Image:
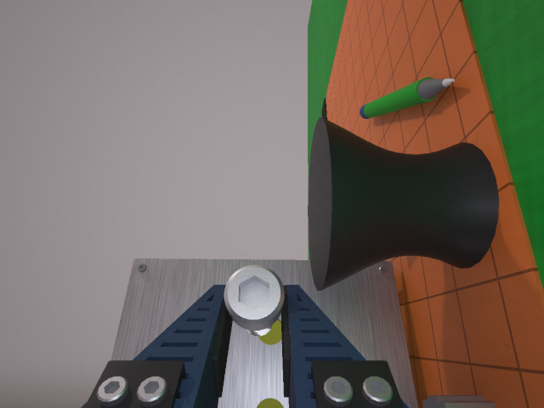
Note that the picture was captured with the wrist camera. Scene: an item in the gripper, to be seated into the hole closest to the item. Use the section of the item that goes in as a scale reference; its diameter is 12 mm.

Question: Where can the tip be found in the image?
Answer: (258, 321)
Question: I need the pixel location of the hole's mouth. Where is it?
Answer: (270, 330)
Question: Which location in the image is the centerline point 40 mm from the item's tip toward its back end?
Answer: (254, 293)
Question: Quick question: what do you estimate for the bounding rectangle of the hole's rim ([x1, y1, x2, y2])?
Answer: [257, 316, 284, 344]
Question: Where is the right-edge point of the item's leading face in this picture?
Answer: (272, 321)
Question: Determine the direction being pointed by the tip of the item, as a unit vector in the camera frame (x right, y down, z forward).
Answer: [0.00, 0.51, 0.86]
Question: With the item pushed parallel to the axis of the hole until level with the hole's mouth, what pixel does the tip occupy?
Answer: (259, 331)
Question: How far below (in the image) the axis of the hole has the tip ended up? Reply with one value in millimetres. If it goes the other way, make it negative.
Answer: 0.6
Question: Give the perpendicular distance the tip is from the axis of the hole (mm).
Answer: 5.1 mm
